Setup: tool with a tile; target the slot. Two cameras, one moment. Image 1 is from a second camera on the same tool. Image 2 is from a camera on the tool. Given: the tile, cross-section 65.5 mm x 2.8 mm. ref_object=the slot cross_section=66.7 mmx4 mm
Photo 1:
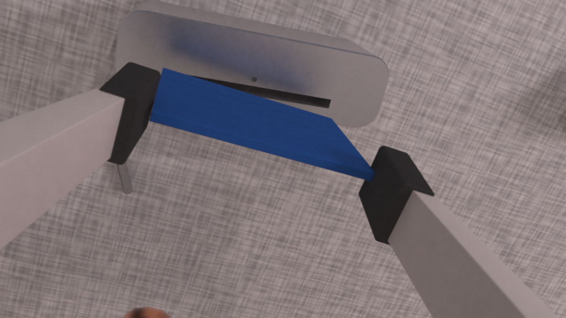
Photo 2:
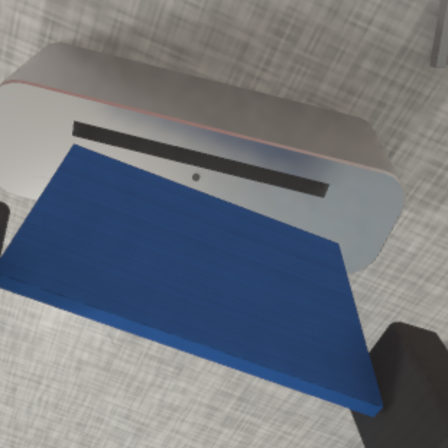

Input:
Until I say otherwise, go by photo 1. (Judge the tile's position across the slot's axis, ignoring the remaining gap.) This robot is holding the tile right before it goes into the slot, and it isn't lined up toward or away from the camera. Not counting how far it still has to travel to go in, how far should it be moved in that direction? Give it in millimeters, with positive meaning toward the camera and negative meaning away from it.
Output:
-3.0 mm

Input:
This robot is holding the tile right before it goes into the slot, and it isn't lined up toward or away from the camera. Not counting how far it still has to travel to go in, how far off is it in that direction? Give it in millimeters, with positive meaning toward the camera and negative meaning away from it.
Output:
+3.0 mm

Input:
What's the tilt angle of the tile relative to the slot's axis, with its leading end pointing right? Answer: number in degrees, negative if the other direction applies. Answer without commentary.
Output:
0

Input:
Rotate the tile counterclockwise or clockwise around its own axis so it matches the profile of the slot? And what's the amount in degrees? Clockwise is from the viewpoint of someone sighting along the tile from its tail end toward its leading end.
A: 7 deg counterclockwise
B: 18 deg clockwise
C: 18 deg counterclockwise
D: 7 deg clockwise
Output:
A

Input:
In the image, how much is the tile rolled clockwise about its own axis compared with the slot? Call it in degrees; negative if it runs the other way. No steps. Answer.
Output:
7
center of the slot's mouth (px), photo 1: (252, 90)
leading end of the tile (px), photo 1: (249, 97)
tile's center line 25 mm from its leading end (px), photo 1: (257, 117)
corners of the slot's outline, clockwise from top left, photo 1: (169, 71), (331, 99), (328, 108), (167, 81)
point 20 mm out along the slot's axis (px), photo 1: (257, 104)
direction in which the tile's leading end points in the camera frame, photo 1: [-0.16, -0.37, 0.91]
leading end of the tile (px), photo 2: (207, 199)
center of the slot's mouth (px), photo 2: (200, 159)
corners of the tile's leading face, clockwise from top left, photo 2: (74, 143), (338, 242), (332, 252), (71, 154)
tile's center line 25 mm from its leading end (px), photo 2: (201, 255)
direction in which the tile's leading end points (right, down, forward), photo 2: [0.13, -0.60, 0.79]
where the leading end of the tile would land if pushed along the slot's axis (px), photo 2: (210, 168)
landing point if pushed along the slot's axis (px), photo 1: (245, 85)

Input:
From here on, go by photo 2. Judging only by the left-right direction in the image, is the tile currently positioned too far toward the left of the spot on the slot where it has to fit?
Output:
No
